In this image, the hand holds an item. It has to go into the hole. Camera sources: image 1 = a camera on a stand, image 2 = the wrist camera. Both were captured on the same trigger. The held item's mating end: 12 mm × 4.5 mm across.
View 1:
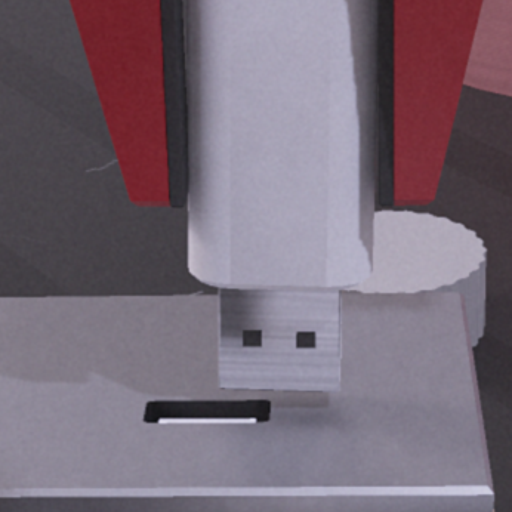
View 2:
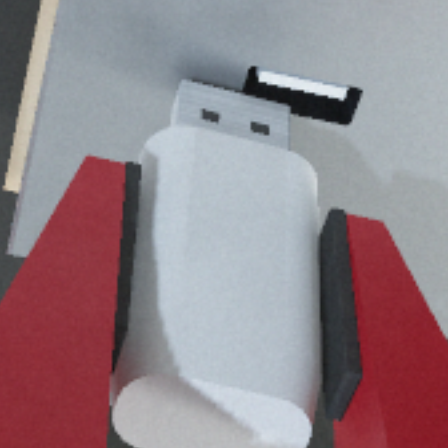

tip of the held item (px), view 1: (279, 382)
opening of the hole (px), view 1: (207, 411)
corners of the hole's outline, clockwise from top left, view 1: (146, 400), (271, 399), (269, 422), (142, 423)
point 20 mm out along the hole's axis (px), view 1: (199, 223)
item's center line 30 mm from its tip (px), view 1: (282, 93)
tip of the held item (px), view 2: (231, 108)
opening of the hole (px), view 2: (300, 96)
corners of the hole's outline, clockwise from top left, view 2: (250, 64), (364, 89), (349, 126), (238, 102)
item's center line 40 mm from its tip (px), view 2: (215, 374)
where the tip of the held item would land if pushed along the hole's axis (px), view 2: (231, 96)
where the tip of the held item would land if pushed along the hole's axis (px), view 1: (280, 402)
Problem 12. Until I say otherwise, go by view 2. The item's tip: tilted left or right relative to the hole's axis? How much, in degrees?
right, 2 degrees
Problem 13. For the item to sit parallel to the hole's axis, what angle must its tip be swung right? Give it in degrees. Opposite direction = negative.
-2
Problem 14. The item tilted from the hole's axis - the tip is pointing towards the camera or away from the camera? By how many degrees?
0 degrees
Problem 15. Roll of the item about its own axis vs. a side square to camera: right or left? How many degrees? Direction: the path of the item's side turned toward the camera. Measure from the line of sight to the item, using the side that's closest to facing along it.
right, 13 degrees
